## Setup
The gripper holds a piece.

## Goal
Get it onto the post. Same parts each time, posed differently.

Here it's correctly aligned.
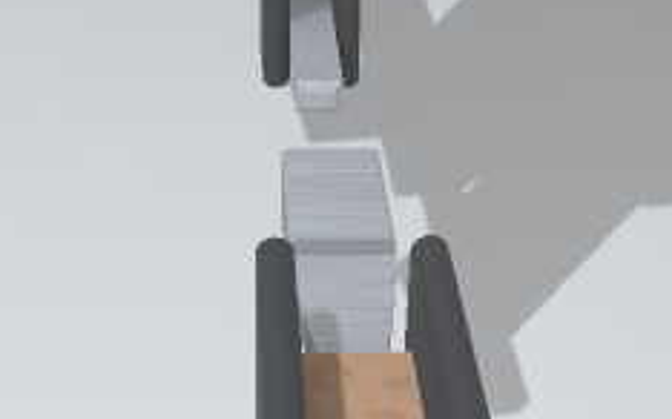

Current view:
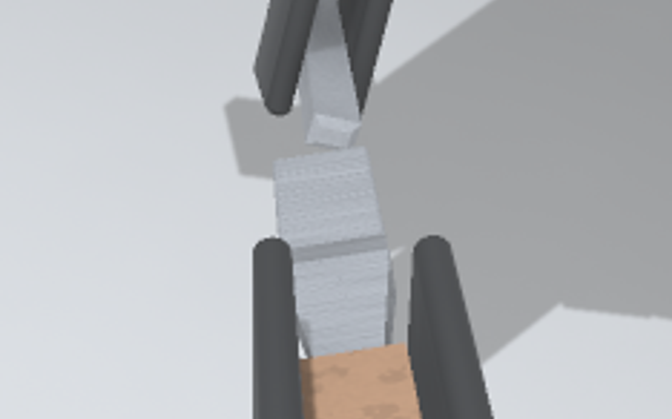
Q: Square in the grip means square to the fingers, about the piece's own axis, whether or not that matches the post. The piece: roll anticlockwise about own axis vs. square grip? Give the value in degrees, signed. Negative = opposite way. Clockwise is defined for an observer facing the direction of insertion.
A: +9.5
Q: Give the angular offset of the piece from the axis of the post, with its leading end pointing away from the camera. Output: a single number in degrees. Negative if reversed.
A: +0.2
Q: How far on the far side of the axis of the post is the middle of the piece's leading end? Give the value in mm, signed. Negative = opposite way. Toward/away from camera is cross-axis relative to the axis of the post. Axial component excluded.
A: -1.4
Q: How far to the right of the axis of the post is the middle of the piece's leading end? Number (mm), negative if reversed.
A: -1.8
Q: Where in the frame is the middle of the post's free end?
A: [334, 137]
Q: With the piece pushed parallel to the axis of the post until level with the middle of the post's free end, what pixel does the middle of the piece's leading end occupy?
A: [316, 129]

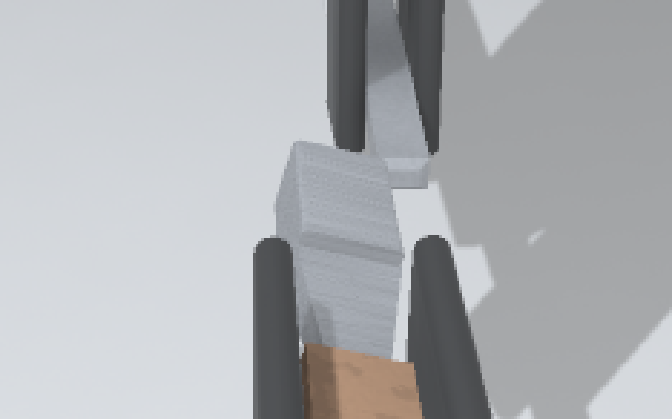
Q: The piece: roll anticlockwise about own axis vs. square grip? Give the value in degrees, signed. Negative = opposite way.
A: -14.8
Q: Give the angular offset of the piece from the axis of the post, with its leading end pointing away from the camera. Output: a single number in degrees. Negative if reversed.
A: +0.5
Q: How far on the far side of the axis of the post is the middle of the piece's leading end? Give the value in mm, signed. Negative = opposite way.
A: -2.1
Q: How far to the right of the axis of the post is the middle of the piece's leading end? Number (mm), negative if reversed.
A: -7.9
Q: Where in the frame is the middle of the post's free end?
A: [403, 178]
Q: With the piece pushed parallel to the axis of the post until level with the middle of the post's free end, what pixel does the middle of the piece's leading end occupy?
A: [328, 173]

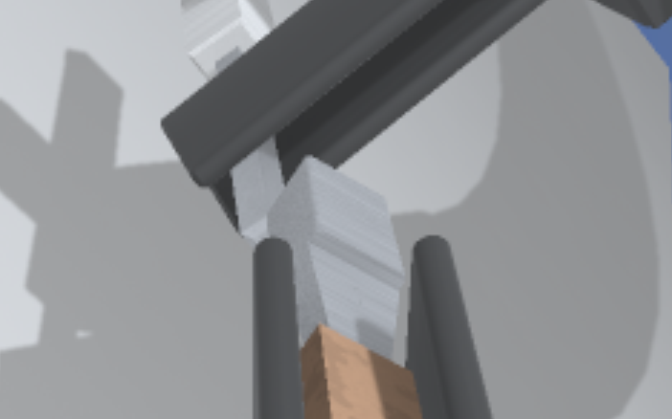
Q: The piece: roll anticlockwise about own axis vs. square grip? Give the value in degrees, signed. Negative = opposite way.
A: -31.5
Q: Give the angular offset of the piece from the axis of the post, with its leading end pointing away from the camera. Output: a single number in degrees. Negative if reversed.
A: +3.9
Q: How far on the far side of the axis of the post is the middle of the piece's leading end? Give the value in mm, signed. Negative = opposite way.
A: -7.8
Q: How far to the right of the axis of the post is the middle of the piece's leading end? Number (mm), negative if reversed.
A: +7.0
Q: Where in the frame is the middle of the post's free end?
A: [269, 245]
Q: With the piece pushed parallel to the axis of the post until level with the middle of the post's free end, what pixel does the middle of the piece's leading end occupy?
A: [317, 172]

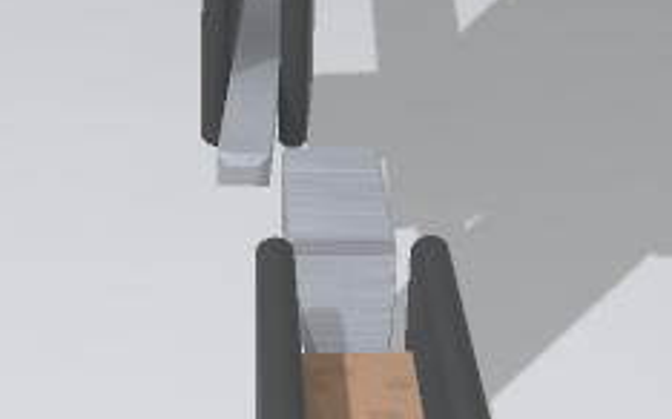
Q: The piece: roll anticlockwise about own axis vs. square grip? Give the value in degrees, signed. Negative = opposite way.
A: 0.0
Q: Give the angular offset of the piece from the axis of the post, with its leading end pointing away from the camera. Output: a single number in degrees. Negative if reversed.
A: +3.2
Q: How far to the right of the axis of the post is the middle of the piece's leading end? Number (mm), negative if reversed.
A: +9.3
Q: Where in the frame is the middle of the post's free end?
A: [242, 174]
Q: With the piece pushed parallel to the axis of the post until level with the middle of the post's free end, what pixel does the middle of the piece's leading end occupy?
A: [329, 177]

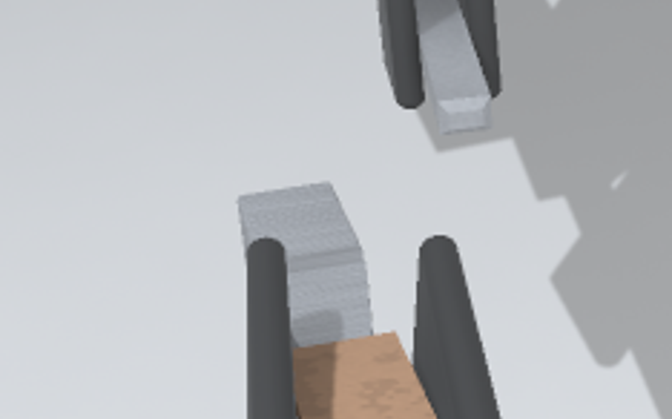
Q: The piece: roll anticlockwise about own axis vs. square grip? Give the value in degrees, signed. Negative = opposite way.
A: +6.8
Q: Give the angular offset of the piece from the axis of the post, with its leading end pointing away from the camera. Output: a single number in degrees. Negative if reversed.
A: +8.6
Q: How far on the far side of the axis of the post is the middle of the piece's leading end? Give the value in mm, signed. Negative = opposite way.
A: +8.0
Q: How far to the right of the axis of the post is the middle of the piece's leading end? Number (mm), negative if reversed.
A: -20.6
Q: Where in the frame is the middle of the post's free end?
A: [466, 119]
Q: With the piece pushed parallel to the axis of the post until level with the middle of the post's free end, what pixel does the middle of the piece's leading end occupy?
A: [288, 218]

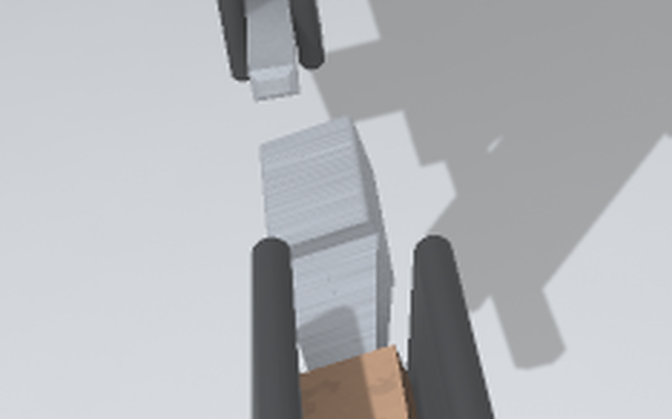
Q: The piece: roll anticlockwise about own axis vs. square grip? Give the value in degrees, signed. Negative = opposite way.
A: +20.3
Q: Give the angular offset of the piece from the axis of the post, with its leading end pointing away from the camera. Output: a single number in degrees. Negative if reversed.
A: -6.0
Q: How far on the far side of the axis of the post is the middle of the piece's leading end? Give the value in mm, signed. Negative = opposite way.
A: -2.1
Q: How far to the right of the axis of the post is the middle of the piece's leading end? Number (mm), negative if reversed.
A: +4.0
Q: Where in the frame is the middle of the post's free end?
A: [274, 86]
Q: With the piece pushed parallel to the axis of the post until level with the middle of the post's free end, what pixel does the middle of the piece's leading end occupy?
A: [307, 67]

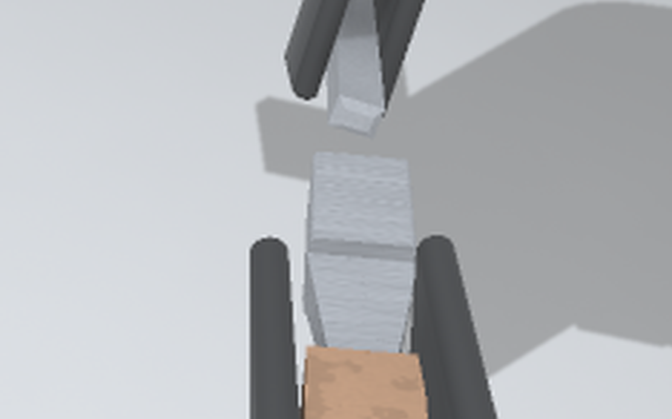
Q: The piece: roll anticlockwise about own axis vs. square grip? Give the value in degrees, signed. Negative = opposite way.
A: -4.3
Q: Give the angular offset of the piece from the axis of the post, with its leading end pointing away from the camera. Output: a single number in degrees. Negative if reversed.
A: -0.2
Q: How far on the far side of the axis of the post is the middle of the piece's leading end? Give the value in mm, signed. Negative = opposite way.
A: +1.1
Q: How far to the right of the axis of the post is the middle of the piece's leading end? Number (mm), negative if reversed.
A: -0.4
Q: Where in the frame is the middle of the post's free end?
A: [356, 121]
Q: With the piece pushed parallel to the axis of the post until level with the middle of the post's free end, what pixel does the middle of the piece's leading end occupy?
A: [353, 130]
